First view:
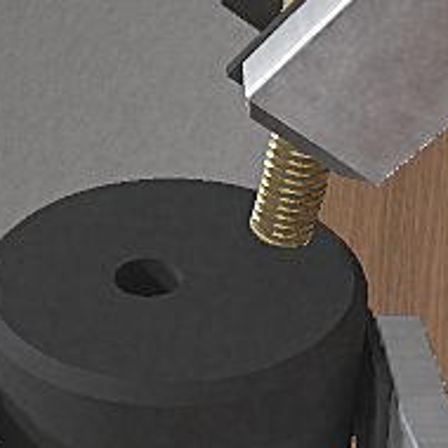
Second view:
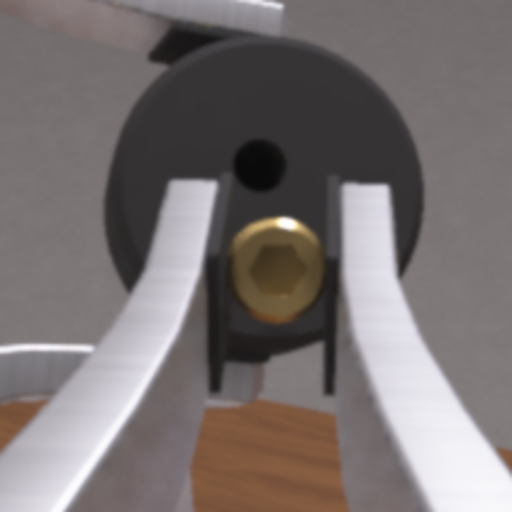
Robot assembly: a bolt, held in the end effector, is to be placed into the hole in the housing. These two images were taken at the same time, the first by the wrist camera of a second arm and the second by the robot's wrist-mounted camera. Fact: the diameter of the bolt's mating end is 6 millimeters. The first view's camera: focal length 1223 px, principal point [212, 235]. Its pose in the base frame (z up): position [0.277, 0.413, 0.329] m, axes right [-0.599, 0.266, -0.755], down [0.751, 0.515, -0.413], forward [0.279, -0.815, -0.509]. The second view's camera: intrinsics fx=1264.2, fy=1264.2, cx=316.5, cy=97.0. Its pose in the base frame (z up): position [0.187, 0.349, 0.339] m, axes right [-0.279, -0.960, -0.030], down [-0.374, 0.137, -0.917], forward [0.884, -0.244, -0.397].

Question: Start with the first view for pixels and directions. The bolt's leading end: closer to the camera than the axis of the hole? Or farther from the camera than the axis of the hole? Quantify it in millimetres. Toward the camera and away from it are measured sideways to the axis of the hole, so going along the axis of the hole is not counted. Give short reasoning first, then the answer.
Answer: The first view: leading end at [280, 229], hole at [148, 277]
The second view: leading end at [261, 264], hole at [260, 165]
Let g be the gap along the axis, d the offset away from the first view's camera, and s the offset to the right in the first view
s ≈ 12.1 mm
In the first view it looks 4.2 mm out along the axis: 0.83 g + 0.56 d - 0.04 s = 4.2
In the second view it looks 6.8 mm across the axis (right is positive): 0.85 d + 0.52 s = 6.8
Solving: g = 5.2 mm, d = 0.6 mm
So: 0.6 mm farther
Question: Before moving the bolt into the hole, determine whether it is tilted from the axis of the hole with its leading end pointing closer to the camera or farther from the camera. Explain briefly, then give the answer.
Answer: Leading end at [280, 229]
10 mm back along its center line: [305, 138]
If it were straight, that would be at [286, 131]
The difference has a component of 4.6 px closer to the camera
At about 5.32 px/mm, that's 4.6 / 5.32 = 0.9 mm
Its back end leans asin(0.9 / 10) = 5° that way, so its leading end points farther from the camera
So: farther
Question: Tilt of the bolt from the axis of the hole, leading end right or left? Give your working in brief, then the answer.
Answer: Leading end at [280, 229]
10 mm back along its center line: [305, 138]
If it were straight, that would be at [286, 131]
The difference has a component of 19.0 px right
At about 11.52 px/mm, that's 19.0 / 11.52 = 1.6 mm
Its back end leans asin(1.6 / 10) = 9° that way, so its leading end points left
So: left
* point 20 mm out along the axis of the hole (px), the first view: [146, 80]
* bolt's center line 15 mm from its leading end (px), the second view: [270, 267]
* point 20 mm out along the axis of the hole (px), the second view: [292, 124]
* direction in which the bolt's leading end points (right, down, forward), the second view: [-0.10, 0.11, 0.99]
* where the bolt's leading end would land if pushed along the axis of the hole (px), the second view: [254, 270]
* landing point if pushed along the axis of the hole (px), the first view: [277, 277]
